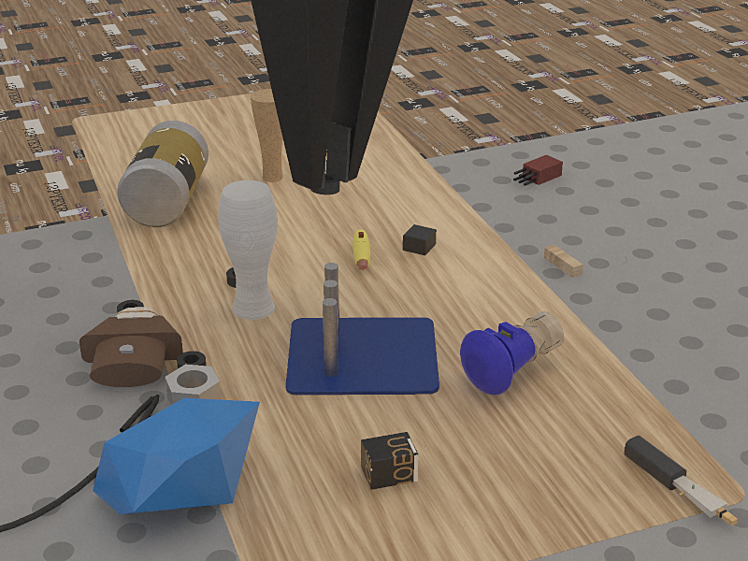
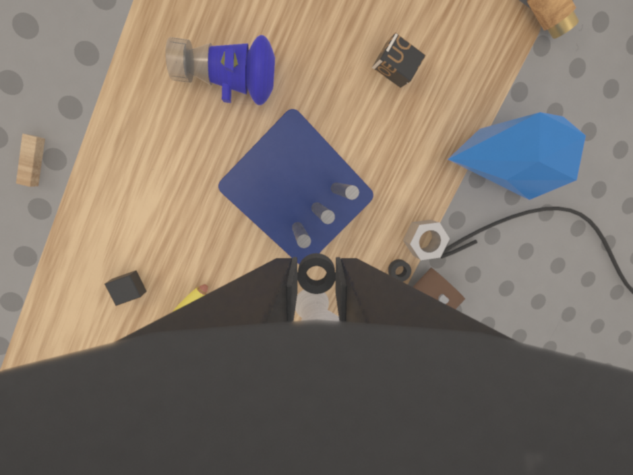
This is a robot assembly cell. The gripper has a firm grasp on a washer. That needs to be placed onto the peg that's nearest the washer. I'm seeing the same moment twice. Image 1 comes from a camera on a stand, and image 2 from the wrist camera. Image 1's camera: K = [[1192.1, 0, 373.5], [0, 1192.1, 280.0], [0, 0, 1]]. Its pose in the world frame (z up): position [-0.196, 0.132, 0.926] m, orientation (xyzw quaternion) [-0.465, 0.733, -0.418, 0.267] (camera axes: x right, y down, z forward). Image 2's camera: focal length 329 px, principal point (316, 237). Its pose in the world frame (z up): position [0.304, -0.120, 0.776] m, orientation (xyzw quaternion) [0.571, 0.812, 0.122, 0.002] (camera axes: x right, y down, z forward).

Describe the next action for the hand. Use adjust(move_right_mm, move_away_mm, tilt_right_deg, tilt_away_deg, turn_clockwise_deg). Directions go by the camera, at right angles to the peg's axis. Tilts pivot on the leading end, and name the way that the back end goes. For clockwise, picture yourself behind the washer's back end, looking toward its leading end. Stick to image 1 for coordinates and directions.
adjust(2.5, -1.6, -4, -7, 0)
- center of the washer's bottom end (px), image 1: (324, 190)
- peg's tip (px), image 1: (331, 266)
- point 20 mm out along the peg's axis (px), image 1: (330, 234)
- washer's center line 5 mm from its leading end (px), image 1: (325, 181)
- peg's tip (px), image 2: (304, 241)
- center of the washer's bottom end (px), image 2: (316, 270)
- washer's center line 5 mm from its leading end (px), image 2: (316, 274)
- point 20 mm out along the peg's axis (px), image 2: (307, 249)
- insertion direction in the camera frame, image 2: [-0.14, -0.20, 0.97]
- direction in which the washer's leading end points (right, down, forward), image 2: [0.00, -0.24, 0.97]
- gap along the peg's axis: 46 mm
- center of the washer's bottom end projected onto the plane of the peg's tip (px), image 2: (305, 246)
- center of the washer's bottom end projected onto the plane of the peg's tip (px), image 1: (326, 264)
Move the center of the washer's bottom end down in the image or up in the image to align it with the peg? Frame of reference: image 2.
up
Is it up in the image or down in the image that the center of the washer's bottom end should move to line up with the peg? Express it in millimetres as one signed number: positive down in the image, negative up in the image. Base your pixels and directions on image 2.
-3
